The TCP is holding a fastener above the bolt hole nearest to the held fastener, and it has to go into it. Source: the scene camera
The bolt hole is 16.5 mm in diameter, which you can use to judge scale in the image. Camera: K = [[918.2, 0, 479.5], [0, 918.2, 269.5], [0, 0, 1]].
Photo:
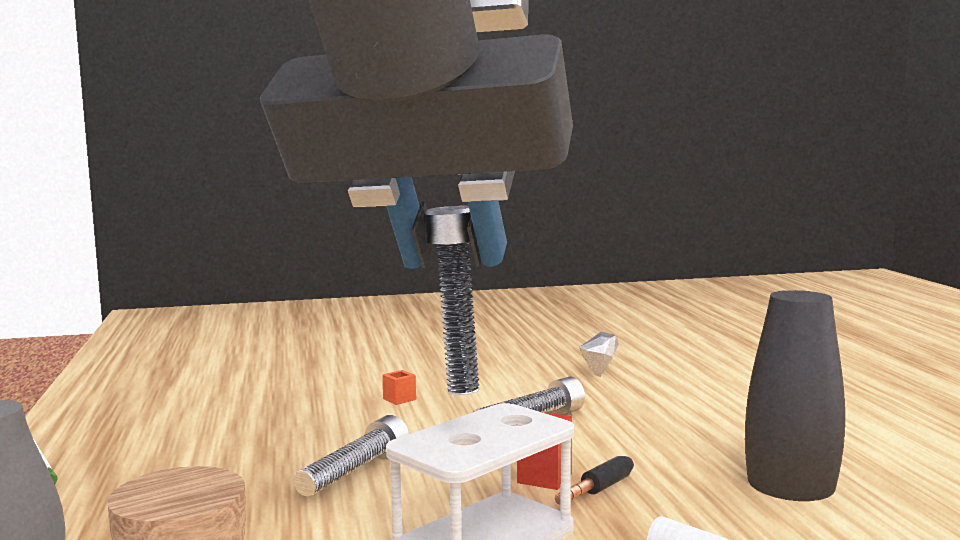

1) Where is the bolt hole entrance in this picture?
(464, 439)
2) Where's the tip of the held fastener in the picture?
(463, 391)
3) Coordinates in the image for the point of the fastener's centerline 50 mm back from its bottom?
(456, 289)
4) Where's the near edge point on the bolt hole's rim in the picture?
(464, 445)
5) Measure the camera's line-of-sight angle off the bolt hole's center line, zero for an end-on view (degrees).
69°
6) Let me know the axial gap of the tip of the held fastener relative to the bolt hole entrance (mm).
24.5 mm
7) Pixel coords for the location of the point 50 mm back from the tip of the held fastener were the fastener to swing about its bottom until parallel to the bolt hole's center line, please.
(462, 289)
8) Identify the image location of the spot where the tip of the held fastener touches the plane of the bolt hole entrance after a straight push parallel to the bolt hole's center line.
(464, 439)
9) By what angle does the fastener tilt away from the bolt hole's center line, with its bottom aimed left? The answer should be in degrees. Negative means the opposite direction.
-3
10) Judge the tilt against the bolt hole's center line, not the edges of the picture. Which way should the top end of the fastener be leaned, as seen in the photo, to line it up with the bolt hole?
Right
